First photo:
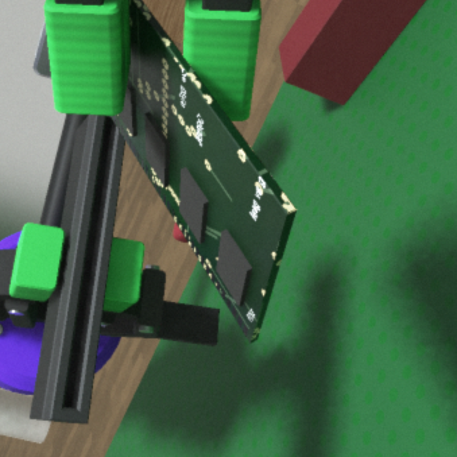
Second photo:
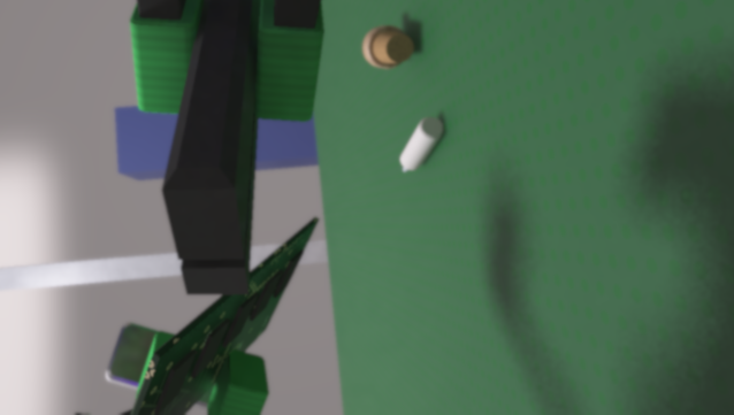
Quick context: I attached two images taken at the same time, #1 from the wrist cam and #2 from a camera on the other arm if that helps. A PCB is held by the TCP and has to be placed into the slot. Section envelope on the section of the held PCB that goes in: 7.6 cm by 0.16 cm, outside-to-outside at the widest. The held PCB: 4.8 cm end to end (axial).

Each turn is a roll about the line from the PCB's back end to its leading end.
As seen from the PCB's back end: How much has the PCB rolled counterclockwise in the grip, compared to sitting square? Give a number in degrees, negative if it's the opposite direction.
+31.1
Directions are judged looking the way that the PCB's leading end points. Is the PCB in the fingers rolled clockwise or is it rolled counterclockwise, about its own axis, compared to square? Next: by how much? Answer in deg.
counterclockwise, 31.1 degrees
